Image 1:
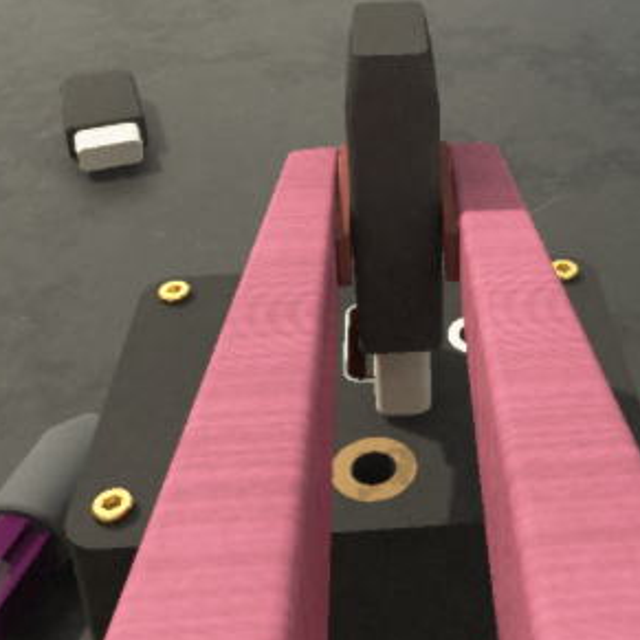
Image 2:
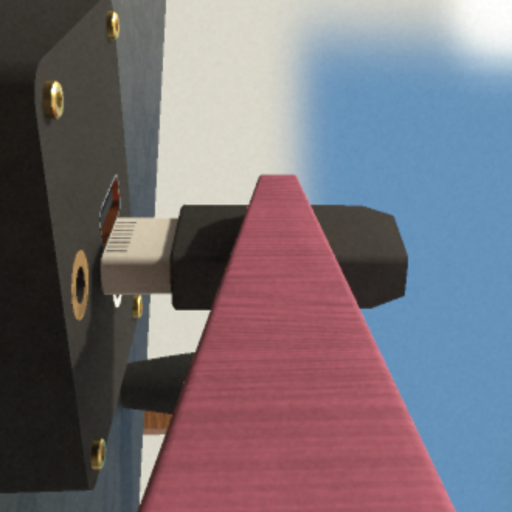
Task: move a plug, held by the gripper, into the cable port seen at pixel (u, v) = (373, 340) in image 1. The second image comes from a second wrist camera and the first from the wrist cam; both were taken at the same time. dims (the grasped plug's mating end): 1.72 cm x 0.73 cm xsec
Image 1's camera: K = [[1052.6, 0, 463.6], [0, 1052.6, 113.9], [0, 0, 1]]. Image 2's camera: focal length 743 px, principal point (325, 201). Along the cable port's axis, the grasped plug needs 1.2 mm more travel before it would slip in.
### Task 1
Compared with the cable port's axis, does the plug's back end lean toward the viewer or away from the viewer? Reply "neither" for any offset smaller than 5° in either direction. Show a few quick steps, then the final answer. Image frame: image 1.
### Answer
If it were straight, the plug would be seen about 50° from end-on
It's seen about 50° from end-on
Its back end leans 50 - 50 = 0°
Answer: neither
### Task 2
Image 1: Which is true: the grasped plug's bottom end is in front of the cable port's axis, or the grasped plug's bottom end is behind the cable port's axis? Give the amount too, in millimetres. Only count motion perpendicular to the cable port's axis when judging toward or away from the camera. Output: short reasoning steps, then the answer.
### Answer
Image 1: tip at (402, 372), cable port at (373, 340)
Image 2: tip at (110, 254), cable port at (110, 210)
Let g be the gap along the axis, d the offset away from image 1's camera, and s the offset to the right in image 1
s ≈ 3.9 mm
In image 1 it looks -4.7 mm out along the axis: 0.79 g + 0.61 d - 0.01 s = -4.7
In image 2 it looks 0.0 mm out along the axis: 0.98 g + 0.17 d + 0.09 s = 0.0
Solving: g = 1.2 mm, d = -9.3 mm
Answer: In front, 9.3 mm
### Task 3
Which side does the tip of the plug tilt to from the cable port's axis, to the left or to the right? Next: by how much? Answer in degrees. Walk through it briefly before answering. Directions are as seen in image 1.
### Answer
Tip at (402, 372)
50 mm back along its center line: (389, 36)
If it were straight, that would be at (386, 36)
The difference has a component of 2.9 px to the right
At about 8.52 px/mm, that's 2.9 / 8.52 = 0.3 mm
Its back end leans asin(0.3 / 50) = 0° that way
Answer: 0°
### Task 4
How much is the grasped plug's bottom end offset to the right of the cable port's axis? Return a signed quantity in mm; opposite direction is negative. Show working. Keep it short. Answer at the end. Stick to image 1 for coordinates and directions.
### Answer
Tip at (402, 372), cable port at (373, 340)
Gap along the axis ≈ 1.2 mm
Pushed straight in, it lands at (402, 379)
Its miss has a component of 27.1 px to the right
Scale that way ≈ 7.03 px/mm
Offset = 27.1 / 7.03 = 3.9 mm
Answer: 3.9
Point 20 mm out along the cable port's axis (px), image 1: (366, 223)
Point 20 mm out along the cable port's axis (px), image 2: (220, 210)
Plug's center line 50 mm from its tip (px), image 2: (391, 254)
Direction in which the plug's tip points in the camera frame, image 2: [-1.00, -0.01, -0.09]
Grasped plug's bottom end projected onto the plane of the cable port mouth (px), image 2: (103, 254)
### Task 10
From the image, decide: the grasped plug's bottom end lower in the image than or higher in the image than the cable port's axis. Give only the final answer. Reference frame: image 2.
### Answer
Lower
